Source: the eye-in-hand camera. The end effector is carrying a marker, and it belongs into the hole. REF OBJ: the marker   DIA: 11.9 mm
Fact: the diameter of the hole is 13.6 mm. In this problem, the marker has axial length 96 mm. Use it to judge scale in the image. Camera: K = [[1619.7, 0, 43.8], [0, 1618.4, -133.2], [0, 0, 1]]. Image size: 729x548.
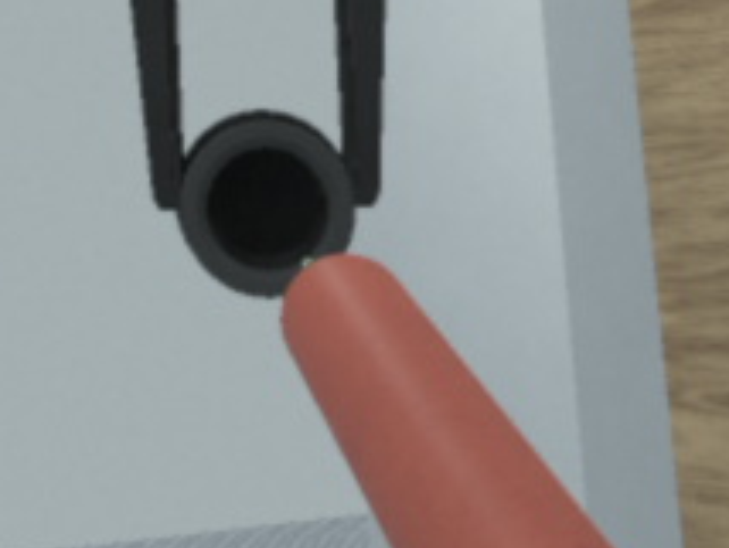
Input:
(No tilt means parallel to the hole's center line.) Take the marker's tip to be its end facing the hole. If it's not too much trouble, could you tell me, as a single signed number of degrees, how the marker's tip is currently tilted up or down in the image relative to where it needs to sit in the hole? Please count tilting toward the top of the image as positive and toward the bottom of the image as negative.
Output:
+13°
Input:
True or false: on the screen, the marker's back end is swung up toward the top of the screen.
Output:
False
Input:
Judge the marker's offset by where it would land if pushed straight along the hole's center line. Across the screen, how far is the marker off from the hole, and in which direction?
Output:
3.8 mm to the right
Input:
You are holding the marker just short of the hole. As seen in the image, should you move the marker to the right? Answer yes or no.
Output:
No
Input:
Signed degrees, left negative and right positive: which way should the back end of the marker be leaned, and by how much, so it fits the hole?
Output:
-9°
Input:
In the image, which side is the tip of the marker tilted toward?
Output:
Left
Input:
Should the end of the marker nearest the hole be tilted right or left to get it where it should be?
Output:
right
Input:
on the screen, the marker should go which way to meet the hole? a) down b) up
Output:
b
